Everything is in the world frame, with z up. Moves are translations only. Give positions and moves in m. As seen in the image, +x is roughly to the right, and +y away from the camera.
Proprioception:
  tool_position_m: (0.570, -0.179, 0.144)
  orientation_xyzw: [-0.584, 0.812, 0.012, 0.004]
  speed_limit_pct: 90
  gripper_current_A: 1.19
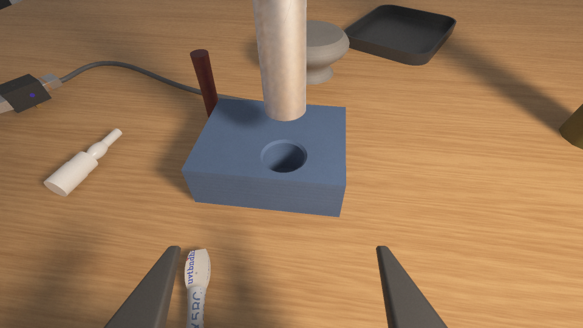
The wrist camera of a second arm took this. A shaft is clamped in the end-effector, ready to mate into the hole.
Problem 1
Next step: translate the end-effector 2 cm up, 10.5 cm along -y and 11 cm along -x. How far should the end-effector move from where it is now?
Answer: (-0.110, -0.105, 0.020)
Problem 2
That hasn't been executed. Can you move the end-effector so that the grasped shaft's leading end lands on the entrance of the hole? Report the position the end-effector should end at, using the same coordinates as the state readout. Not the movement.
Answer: (0.566, -0.196, 0.117)
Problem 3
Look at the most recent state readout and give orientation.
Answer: [-0.584, 0.812, 0.012, 0.004]
